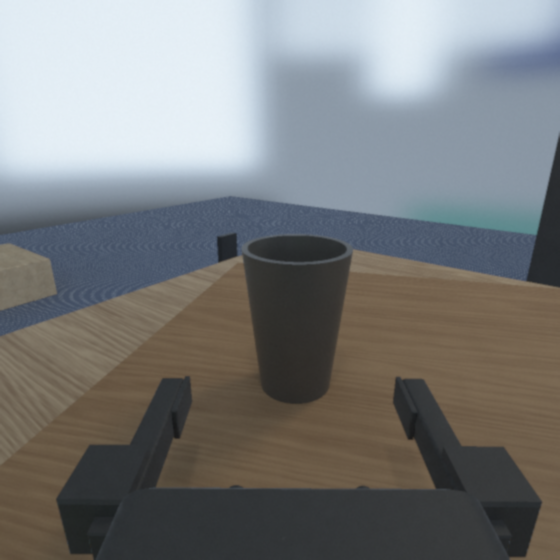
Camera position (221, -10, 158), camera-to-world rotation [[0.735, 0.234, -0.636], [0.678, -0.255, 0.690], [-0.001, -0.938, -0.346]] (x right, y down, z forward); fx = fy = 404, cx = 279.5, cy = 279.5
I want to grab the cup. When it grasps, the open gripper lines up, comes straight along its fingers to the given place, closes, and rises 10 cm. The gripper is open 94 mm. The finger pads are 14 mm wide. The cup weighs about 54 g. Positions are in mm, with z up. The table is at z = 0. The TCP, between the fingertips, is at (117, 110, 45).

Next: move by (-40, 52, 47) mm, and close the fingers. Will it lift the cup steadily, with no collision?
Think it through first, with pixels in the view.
Open fingertips: (218, 252) and (381, 252)
Their height above the table: 92 mm
Way in: clear.
The fingers overlap it by 27 mm from their tips.
Width at the pads: 62 mm
Once gripped, the pads press on it about 5° from head-on.
Weight: about 54 g
Center of mass: (295, 321)
The pads can hold that.
Answer: Yes

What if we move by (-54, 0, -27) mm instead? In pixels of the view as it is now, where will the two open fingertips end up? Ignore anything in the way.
(139, 390) and (303, 391)

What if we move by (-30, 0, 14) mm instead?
(153, 340) and (341, 340)

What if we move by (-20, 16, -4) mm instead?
(195, 366) and (373, 366)
